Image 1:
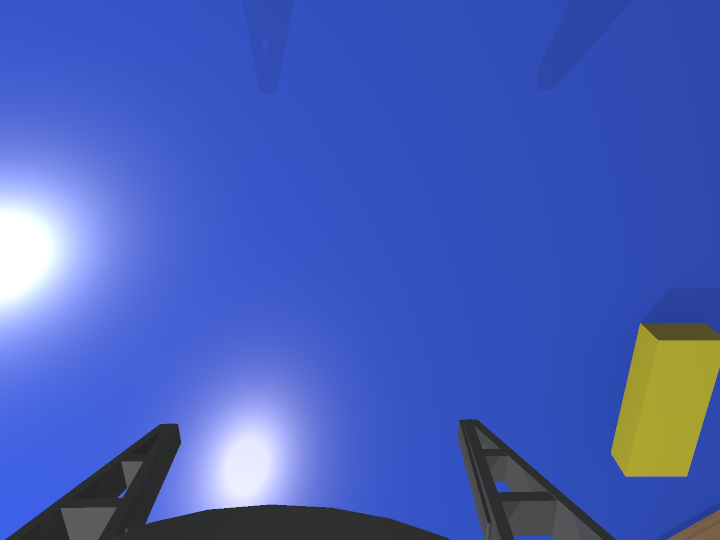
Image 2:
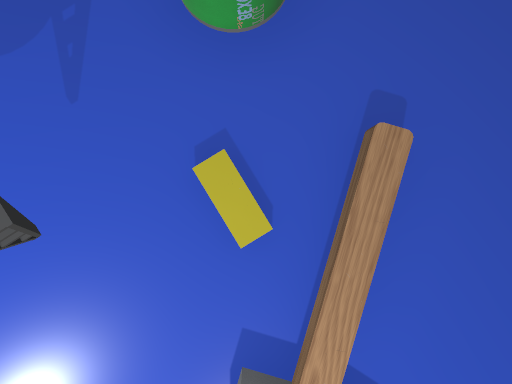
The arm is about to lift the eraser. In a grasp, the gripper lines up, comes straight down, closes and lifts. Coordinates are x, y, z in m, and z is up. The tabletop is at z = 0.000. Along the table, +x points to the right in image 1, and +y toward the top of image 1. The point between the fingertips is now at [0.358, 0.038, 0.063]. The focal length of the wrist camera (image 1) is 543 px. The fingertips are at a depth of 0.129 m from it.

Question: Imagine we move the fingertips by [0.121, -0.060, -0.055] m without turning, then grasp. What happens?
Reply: It's held firmly, and lifts cleanly.

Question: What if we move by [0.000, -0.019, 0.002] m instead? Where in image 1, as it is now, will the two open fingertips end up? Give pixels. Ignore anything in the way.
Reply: [186, 499] and [454, 495]

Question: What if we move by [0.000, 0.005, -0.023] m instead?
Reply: [202, 361] and [444, 357]

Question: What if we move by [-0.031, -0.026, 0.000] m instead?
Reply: [71, 516] and [330, 512]
